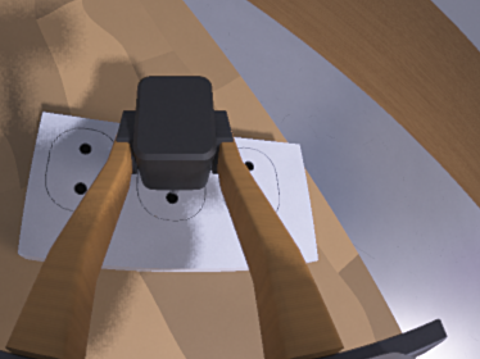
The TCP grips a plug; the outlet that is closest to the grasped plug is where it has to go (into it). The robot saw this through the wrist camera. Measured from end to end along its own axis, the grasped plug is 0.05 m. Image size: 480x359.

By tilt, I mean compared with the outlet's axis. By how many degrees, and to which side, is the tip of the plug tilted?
15° to the right
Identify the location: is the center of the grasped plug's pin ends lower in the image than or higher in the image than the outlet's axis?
Higher
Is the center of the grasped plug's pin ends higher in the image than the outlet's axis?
Yes
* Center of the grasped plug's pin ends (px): (174, 169)
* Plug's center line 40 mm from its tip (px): (174, 127)
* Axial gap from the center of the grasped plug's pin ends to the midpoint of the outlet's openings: 3.4 mm
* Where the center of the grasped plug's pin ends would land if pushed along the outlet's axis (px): (172, 172)
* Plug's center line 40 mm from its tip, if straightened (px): (204, 128)
